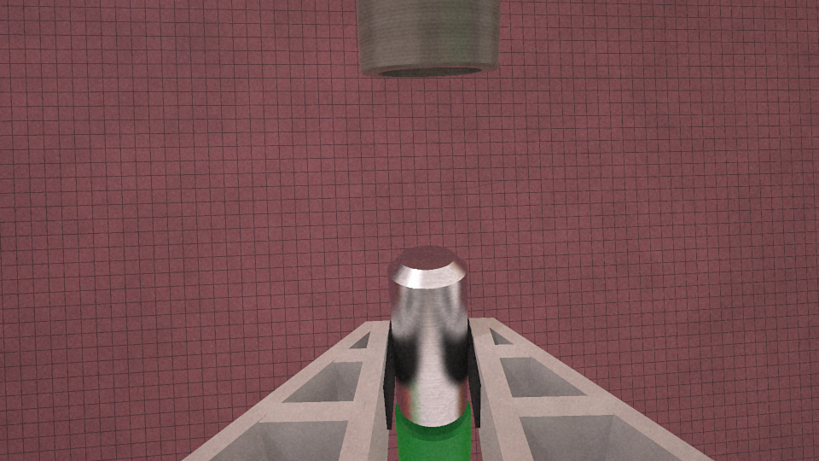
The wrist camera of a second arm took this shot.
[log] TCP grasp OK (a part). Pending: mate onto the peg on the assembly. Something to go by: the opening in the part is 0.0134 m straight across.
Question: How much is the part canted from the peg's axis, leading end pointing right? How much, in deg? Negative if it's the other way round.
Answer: -1
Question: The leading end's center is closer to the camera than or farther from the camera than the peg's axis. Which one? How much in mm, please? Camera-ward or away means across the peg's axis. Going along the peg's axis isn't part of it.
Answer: 2.2 mm closer
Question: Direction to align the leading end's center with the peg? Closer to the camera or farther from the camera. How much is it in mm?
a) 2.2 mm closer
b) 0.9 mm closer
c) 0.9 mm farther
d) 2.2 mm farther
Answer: d
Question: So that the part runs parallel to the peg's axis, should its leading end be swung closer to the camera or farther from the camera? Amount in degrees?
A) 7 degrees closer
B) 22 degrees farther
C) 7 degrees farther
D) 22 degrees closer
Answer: C
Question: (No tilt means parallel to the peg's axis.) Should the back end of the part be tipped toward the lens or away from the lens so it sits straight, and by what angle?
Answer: Toward the lens, 7°
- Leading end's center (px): (429,72)
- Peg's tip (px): (426,256)
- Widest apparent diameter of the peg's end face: 56 px
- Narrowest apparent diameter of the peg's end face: 25 px
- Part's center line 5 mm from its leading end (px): (428,29)
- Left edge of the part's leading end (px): (361,75)
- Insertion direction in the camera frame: [0.05, 0.92, 0.38]
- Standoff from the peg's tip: 27.3 mm
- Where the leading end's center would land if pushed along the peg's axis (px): (435,263)
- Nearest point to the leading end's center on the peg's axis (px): (419,72)
